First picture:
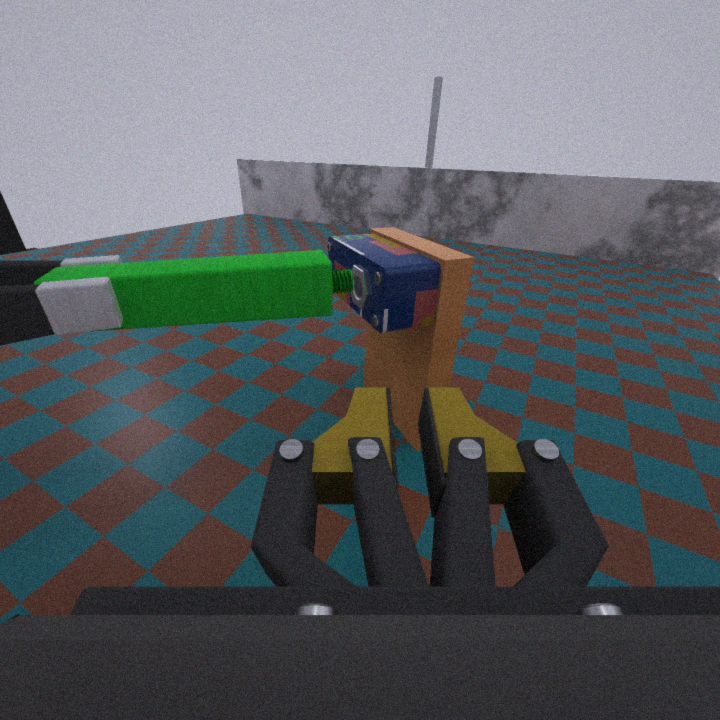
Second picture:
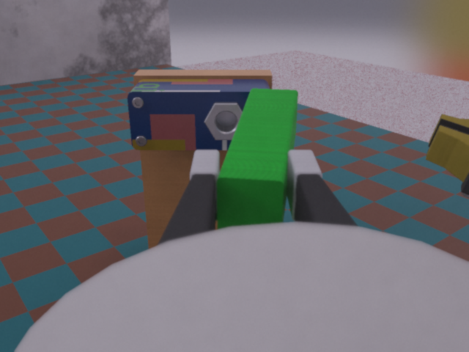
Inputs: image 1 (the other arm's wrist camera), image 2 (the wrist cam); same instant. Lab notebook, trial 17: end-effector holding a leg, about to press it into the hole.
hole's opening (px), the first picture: (357, 287)
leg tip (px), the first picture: (350, 280)
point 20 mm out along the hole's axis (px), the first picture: (319, 292)
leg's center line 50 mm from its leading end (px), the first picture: (223, 288)
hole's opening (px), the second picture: (226, 122)
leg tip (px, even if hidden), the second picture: (274, 106)
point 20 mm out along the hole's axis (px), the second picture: (225, 135)
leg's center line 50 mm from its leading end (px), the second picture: (266, 142)
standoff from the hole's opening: 13.8 mm
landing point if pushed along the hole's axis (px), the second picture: (272, 98)
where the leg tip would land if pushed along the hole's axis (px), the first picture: (380, 277)
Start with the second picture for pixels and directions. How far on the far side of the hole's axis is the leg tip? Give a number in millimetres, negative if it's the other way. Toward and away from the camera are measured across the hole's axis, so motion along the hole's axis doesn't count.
-9.5
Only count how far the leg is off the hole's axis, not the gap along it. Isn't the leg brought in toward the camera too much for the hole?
Yes
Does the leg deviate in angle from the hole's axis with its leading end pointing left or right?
right
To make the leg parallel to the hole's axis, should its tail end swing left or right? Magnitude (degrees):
right, 8°
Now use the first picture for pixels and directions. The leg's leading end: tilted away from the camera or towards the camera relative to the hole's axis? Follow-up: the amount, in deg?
towards, 8°
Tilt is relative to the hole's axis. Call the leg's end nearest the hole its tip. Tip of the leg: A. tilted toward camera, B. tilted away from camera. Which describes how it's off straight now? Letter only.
A
